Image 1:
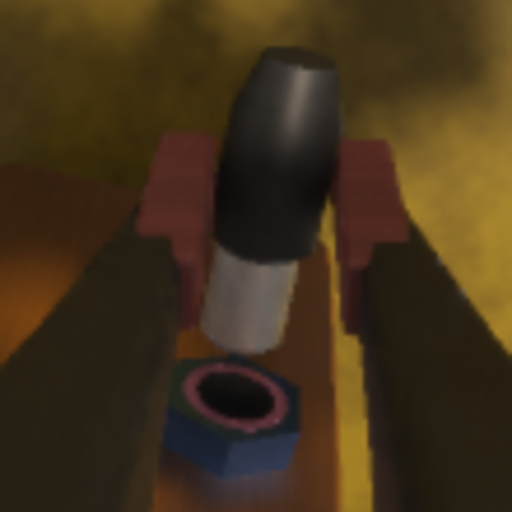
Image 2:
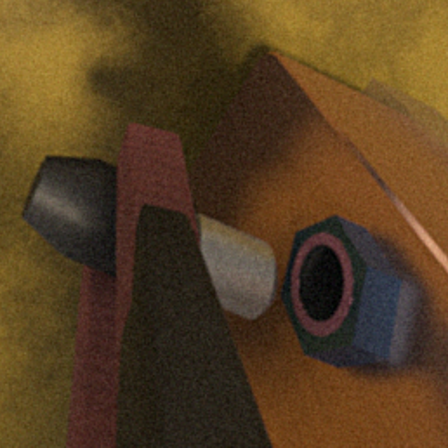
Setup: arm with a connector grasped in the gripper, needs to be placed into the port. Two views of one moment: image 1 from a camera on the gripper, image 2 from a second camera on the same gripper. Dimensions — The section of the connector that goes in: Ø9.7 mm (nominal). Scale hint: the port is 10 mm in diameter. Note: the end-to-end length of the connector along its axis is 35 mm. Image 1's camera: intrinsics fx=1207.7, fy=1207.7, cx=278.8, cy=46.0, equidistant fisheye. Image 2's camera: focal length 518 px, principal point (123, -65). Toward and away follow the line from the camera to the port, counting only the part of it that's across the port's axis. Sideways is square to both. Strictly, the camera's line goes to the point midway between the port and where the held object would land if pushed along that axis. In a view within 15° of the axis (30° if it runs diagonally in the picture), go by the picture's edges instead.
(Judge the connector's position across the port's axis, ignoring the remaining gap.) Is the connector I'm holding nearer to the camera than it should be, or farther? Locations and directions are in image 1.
It's nearer than it should be.
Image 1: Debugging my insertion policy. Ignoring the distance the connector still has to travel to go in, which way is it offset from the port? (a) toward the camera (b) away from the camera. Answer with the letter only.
a
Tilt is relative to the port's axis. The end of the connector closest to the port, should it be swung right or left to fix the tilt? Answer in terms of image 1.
It should be swung left.
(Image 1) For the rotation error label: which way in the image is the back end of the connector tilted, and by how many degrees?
Left, 3°
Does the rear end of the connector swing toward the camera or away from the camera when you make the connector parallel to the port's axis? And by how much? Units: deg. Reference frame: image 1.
4 degrees toward
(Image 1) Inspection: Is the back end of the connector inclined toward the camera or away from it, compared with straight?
The back end is inclined 4° away from the camera.
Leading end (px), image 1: (238, 340)
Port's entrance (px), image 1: (235, 396)
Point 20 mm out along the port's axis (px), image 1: (274, 261)
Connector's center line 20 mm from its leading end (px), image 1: (272, 187)
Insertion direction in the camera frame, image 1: [-0.24, 0.91, 0.32]
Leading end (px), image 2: (264, 282)
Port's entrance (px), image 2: (320, 281)
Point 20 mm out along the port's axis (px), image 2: (204, 234)
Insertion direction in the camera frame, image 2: [0.88, 0.44, 0.16]
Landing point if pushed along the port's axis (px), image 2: (320, 304)
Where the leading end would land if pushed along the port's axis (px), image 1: (221, 403)
